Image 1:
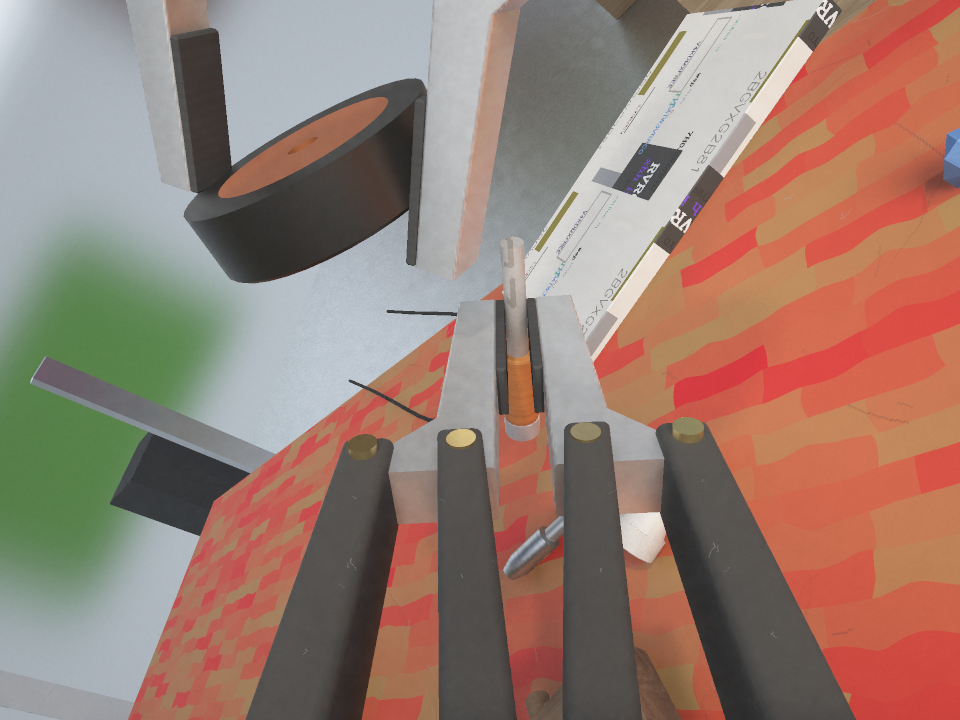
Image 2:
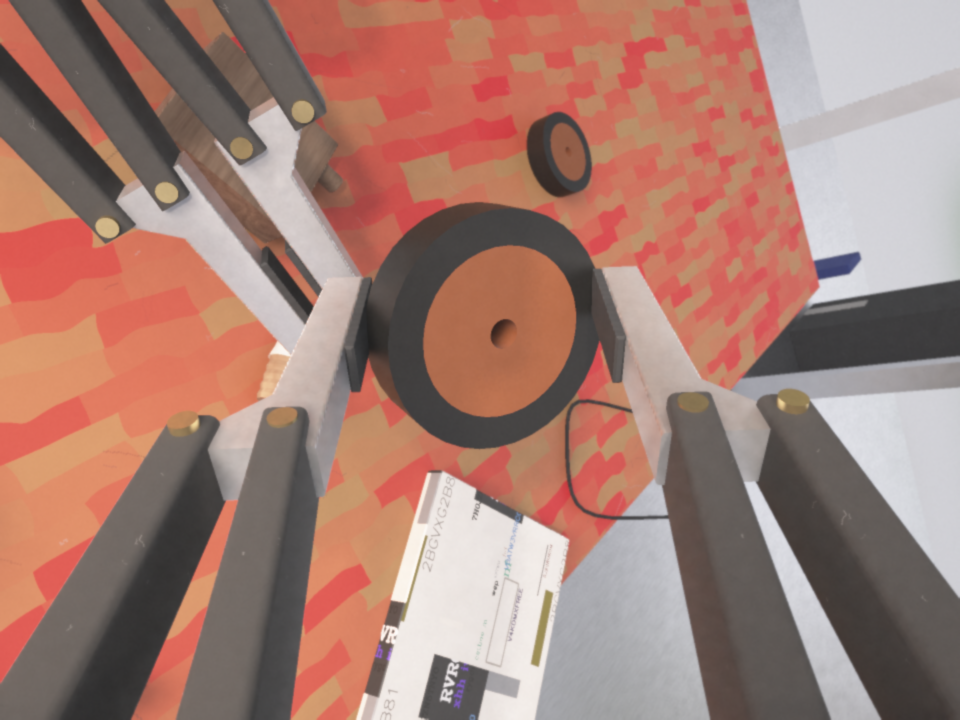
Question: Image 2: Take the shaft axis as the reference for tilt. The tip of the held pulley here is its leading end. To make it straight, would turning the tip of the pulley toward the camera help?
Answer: Yes
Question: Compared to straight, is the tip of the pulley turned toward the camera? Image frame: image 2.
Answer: No
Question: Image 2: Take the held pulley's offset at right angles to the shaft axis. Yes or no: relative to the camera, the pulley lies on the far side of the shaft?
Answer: No
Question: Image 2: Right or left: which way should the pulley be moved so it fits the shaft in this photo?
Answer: left
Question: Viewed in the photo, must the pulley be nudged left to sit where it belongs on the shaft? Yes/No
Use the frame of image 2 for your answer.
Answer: Yes
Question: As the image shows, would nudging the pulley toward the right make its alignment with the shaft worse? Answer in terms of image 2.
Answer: Yes
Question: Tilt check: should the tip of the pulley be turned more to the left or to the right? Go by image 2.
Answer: right
